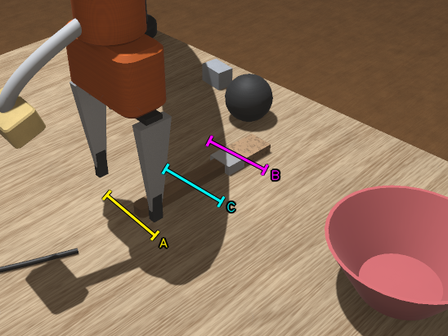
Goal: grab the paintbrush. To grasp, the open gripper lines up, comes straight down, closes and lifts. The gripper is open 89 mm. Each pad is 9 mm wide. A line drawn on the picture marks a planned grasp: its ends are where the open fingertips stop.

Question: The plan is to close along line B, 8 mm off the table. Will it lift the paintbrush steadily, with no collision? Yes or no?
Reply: Yes
